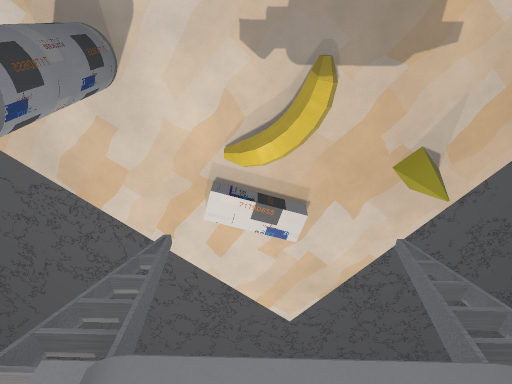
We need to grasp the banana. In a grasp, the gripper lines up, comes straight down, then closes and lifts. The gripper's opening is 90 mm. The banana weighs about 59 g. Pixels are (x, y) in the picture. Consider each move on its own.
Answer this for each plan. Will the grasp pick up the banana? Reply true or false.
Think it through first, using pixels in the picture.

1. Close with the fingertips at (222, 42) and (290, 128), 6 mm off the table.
Way in: a finger hits the banana at (292, 137).
Answer: false

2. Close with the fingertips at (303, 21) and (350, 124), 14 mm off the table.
Way in: clear.
The fingers overlap it by 8 mm from their tips.
They meet a corner or a slope.
That's too steep for friction to hold.
Answer: false

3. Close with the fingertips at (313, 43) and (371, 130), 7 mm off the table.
Way in: clear.
The fingers overlap it by 11 mm from their tips.
They meet a corner or a slope.
That's too steep for friction to hold.
Answer: false

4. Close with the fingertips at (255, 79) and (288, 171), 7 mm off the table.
Way in: clear.
The fingers overlap it by 20 mm from their tips.
Width at the pads: 32 mm
Once gripped, the pads press on it about 5° from head-on.
Weight: about 59 g
Center of mass: (286, 127), 18 mm horizontally from the middle of where it's gripped
The pads can hold that.
Answer: true

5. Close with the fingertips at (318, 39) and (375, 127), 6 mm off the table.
Way in: clear.
The fingers overlap it by 6 mm from their tips.
They only catch its edge, so the first finger pushes it aside.
Answer: false
